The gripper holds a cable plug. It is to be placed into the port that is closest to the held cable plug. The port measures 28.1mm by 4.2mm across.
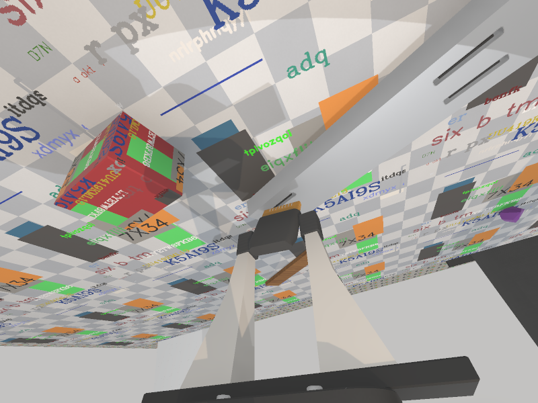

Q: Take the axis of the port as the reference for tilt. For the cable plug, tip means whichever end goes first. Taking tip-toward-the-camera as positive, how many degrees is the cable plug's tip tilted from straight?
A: -26 degrees
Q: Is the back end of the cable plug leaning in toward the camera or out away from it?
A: toward
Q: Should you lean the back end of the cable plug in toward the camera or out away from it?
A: away
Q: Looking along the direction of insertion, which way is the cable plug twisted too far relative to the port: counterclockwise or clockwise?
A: clockwise
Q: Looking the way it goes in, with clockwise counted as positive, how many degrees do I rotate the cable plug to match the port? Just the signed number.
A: -24
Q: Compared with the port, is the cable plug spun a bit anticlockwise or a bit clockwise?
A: clockwise
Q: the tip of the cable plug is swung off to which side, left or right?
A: right
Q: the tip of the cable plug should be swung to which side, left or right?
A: left
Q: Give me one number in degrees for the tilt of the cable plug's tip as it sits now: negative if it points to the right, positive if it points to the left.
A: -17°
